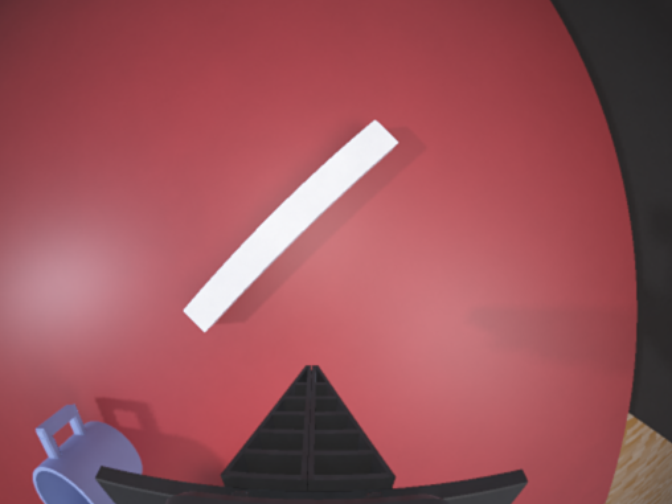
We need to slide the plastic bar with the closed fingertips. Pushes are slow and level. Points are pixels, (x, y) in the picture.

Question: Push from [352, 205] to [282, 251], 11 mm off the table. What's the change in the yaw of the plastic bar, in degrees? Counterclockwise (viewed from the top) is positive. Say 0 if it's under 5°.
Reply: 0
